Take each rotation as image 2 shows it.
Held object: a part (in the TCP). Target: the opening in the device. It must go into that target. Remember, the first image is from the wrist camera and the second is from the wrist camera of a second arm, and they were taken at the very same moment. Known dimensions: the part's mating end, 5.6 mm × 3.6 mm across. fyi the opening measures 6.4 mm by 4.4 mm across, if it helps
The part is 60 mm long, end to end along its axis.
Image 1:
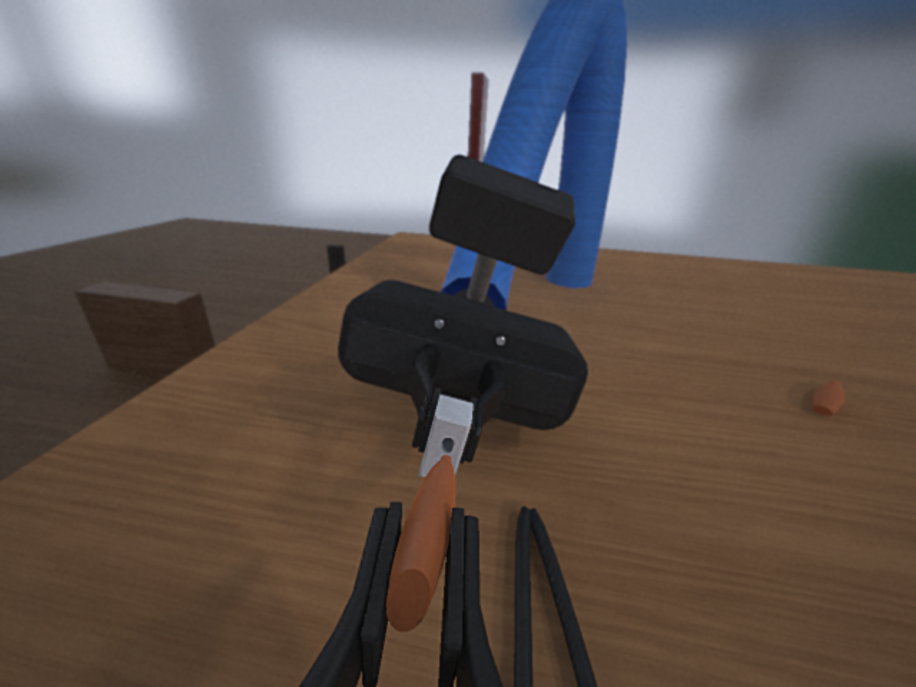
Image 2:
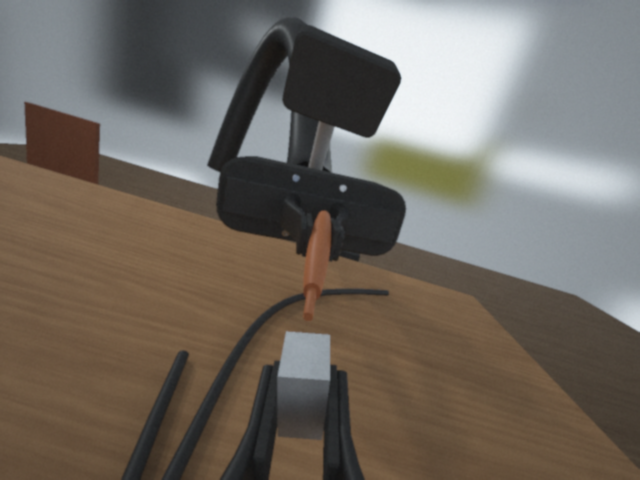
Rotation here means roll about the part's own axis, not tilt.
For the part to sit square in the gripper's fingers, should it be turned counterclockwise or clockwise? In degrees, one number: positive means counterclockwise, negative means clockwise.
-10
